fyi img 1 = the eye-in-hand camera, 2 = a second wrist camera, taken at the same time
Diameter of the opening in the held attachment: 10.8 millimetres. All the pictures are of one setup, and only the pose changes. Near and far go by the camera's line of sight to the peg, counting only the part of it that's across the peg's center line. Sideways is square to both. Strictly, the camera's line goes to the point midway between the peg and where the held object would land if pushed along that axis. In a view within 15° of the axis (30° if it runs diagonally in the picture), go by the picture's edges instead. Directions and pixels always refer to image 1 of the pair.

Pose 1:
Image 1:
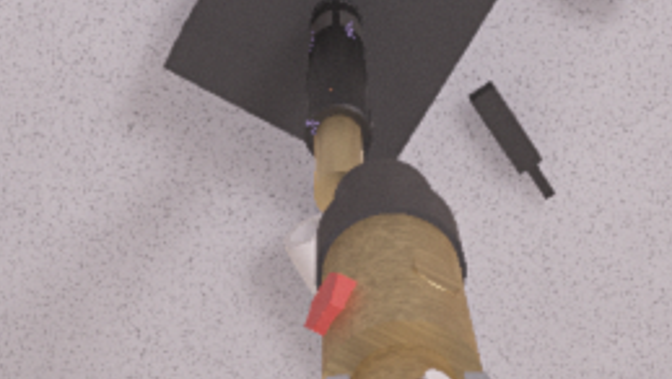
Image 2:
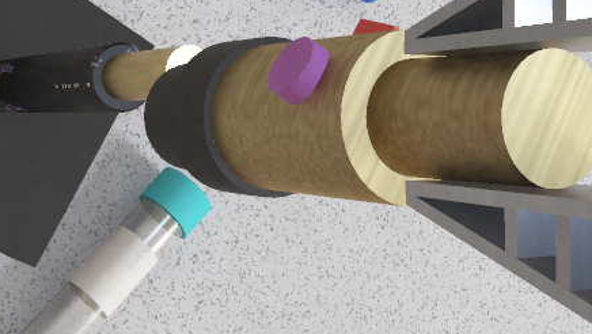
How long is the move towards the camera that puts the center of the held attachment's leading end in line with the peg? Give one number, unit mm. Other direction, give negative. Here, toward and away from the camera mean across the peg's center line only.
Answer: 1
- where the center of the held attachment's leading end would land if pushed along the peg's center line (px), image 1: (382, 198)
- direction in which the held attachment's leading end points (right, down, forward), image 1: [-0.02, -0.32, 0.95]

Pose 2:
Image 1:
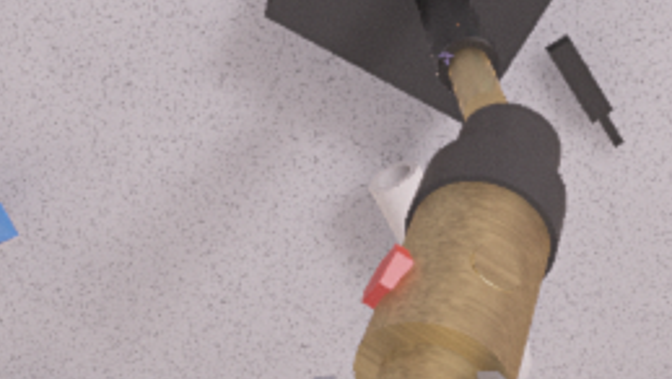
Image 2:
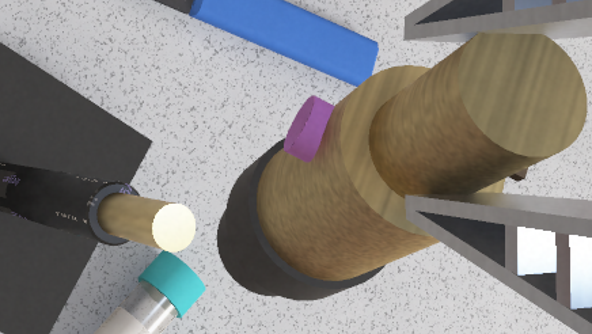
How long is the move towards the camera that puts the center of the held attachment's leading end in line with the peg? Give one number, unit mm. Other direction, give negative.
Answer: -4
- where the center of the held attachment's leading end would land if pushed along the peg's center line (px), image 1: (487, 93)
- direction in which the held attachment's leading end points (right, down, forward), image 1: [0.29, -0.49, 0.82]

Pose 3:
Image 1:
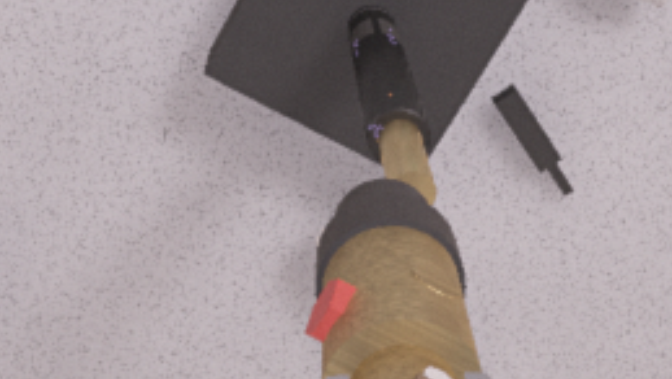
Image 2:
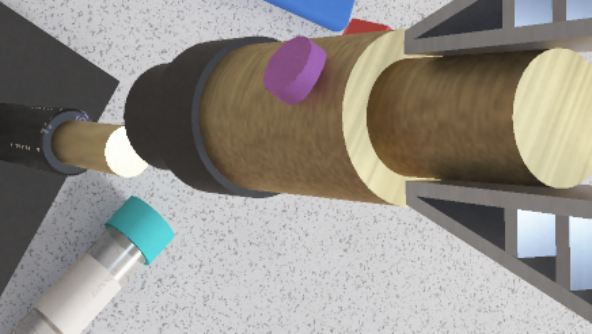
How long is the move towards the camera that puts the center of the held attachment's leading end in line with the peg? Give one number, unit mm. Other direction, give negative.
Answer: -2
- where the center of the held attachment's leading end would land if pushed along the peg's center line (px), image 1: (377, 191)
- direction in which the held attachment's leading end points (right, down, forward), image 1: [-0.02, -0.25, 0.97]
